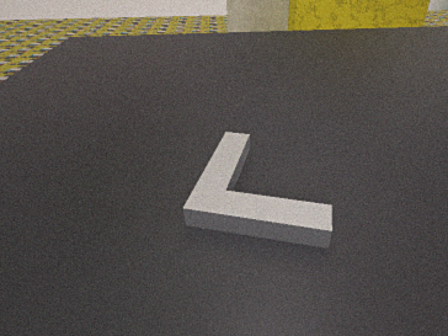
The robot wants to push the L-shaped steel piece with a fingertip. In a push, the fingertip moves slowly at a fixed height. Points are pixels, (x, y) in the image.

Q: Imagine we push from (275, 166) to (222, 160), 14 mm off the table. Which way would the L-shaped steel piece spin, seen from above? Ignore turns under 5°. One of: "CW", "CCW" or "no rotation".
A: CCW
